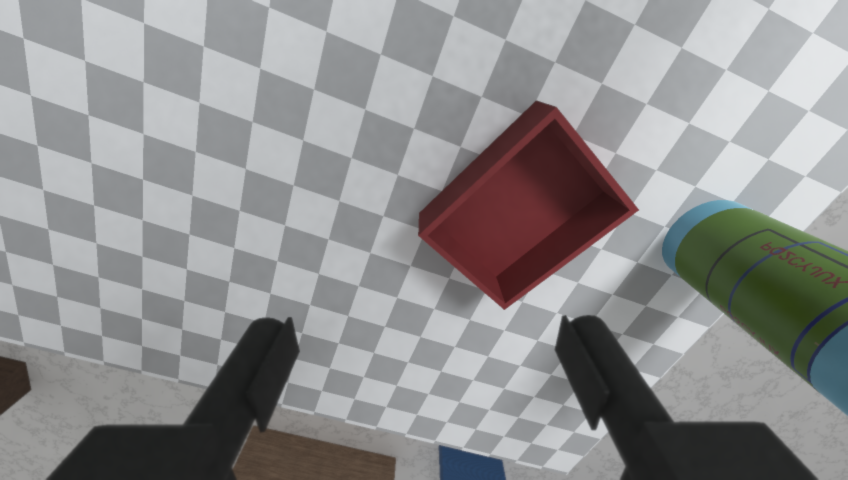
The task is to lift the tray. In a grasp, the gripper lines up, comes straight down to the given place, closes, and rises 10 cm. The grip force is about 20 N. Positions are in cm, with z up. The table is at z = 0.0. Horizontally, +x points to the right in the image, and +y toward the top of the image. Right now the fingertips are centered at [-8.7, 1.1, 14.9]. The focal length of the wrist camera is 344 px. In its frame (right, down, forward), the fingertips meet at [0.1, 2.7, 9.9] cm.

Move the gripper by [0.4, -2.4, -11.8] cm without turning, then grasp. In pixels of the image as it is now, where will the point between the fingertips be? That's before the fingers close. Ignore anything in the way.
[431, 231]

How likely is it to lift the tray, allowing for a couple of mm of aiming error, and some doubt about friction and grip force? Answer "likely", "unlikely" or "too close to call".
likely

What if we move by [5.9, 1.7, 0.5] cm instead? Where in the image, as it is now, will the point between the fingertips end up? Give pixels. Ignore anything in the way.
[659, 296]

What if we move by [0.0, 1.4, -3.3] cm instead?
[426, 239]

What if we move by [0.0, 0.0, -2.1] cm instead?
[426, 290]

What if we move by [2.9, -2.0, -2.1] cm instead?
[504, 334]
